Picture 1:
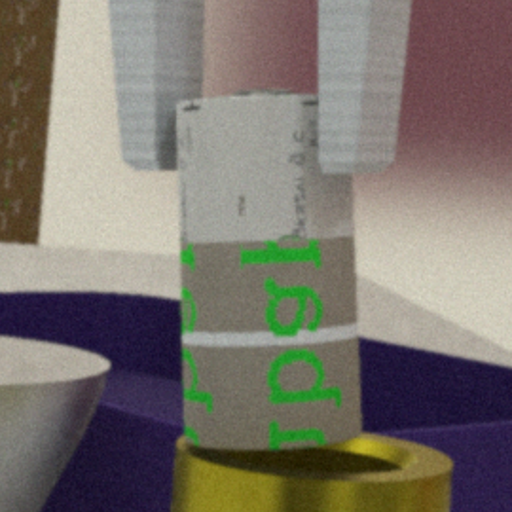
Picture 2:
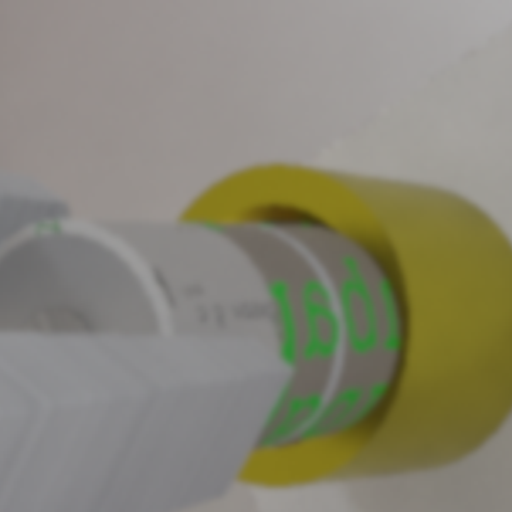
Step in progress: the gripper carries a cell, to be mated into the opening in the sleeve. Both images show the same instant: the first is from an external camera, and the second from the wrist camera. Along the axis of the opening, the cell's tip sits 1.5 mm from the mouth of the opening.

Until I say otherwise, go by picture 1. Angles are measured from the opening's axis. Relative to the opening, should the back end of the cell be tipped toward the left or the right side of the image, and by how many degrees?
Toward the right side, 6 degrees
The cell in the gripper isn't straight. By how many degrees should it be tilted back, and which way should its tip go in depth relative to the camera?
2°, tip away from the camera
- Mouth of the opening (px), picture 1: [314, 451]
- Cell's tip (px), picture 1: [273, 438]
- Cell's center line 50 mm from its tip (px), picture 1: [263, 99]
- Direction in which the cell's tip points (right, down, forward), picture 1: [0.03, 1.00, -0.07]
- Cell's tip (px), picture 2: [302, 331]
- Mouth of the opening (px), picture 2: [269, 325]
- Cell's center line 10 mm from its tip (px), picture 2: [262, 335]
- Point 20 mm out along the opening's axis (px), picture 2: [169, 323]
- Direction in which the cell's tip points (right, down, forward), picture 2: [0.53, -0.04, 0.85]
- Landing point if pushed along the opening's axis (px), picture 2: [309, 331]
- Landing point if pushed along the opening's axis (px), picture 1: [272, 448]
